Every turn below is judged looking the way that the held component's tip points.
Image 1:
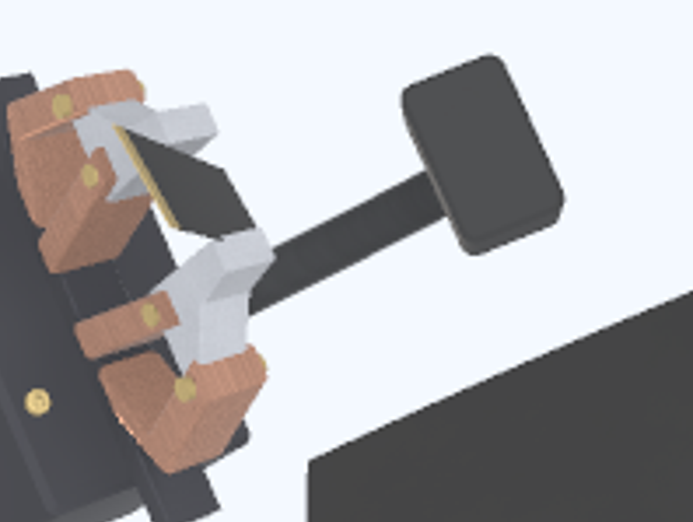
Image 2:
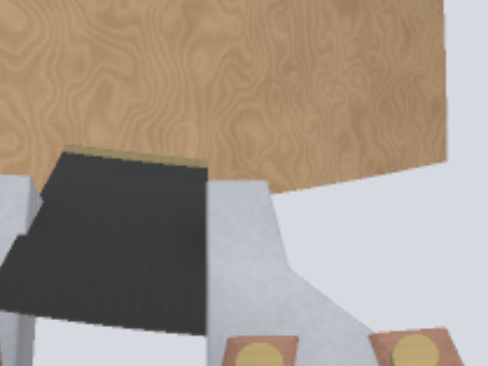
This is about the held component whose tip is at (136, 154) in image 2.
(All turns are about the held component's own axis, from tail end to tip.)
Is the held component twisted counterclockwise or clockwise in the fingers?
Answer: clockwise
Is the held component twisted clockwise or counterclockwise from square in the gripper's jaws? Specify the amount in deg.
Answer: clockwise, 5.6 degrees
